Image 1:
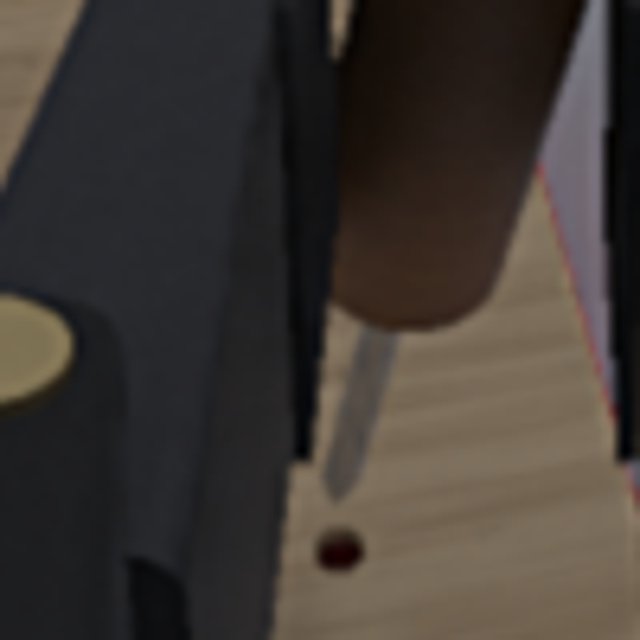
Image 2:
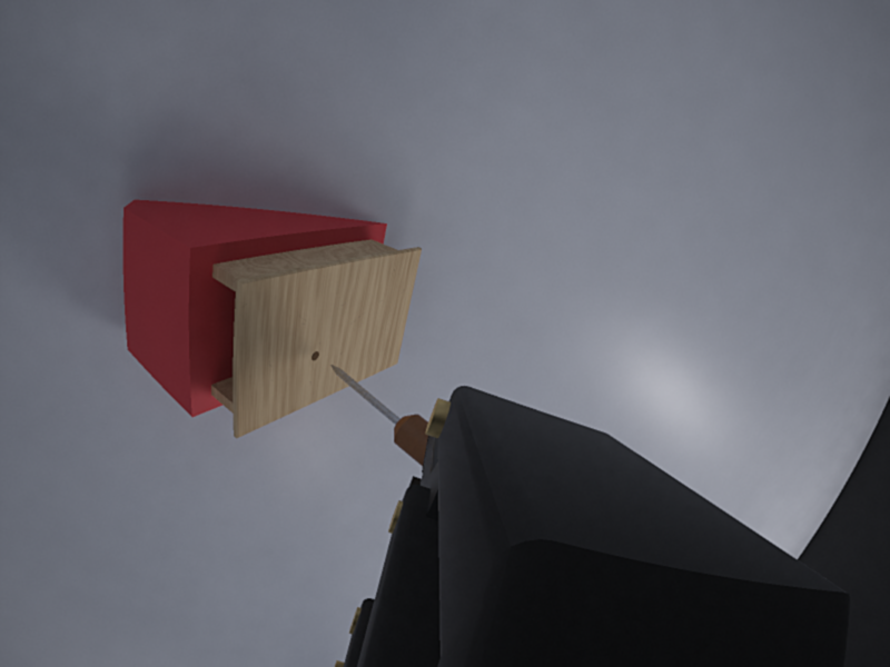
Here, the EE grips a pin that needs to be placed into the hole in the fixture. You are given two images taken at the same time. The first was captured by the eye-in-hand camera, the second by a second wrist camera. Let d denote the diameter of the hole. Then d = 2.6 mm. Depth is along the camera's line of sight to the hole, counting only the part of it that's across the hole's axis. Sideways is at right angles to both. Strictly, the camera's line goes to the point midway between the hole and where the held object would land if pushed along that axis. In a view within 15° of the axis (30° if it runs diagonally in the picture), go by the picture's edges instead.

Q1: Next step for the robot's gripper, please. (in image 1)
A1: Swing the pin's rear end 9 deg left, pivoting on its tip. Then slide it straight in.
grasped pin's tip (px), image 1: (333, 501)
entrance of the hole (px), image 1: (339, 550)
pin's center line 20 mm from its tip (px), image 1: (387, 305)
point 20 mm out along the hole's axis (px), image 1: (317, 368)
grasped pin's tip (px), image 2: (330, 364)
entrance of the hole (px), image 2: (315, 356)
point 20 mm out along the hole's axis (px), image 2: (376, 393)
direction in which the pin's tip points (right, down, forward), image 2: [-0.76, -0.53, 0.37]
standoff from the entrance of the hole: 5.1 mm
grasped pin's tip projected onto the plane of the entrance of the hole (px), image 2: (316, 355)
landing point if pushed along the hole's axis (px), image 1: (338, 543)
